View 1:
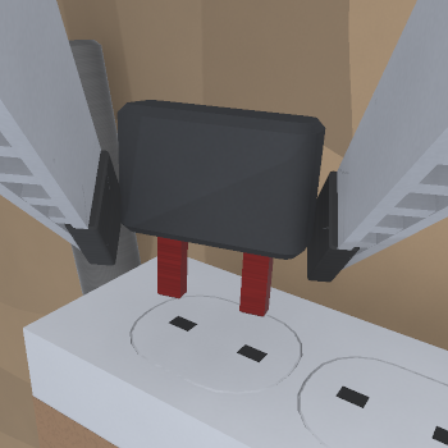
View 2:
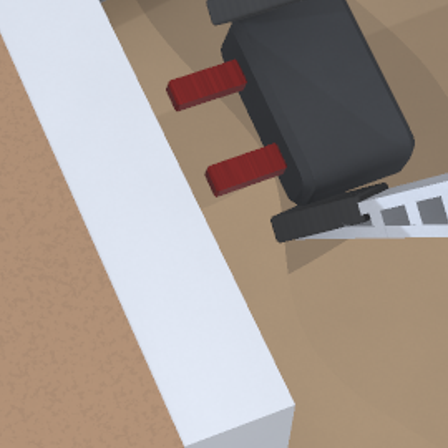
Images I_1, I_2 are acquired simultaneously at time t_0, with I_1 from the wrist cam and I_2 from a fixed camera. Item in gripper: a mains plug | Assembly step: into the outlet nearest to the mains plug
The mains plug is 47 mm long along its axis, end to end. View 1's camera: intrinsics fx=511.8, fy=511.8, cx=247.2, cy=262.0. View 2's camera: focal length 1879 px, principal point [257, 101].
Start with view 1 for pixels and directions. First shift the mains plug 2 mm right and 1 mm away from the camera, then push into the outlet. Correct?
No. Tilt the mains plug's rear end 5° toward the camera, pivoting on its tip. Turn it 13° clockwise, as seen from its rear end. Then make that move, and slide it straight in.

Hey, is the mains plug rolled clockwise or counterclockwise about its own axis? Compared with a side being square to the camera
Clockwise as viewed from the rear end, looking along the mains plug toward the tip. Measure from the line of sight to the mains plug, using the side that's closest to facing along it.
Clockwise

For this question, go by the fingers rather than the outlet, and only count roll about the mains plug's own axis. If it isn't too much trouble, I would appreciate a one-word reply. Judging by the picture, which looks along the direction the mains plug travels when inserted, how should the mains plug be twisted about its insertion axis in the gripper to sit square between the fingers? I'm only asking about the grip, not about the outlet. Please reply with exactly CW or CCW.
CCW

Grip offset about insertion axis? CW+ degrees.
+20°

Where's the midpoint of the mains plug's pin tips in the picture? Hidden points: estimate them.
[212, 303]

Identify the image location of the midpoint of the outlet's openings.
[216, 337]

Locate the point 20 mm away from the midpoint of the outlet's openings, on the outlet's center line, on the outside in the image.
[220, 271]

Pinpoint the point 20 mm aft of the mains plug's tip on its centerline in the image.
[215, 227]

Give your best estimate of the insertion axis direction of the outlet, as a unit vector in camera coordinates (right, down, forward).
[-0.08, 0.89, 0.46]

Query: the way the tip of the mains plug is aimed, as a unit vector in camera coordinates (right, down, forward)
[-0.07, 0.92, 0.38]

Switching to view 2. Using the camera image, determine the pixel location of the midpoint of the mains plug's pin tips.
[190, 139]

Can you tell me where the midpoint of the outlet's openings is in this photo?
[143, 162]

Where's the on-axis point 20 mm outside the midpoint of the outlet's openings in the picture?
[225, 134]

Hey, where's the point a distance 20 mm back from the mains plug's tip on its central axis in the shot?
[269, 112]

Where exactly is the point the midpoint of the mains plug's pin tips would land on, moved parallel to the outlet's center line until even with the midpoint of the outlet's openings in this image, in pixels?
[142, 155]

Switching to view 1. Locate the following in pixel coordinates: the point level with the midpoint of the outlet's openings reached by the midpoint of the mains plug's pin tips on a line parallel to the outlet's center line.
[210, 340]

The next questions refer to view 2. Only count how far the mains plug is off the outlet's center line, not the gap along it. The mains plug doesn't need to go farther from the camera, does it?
Yes, it does.

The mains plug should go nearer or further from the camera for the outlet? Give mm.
Further, 1 mm.
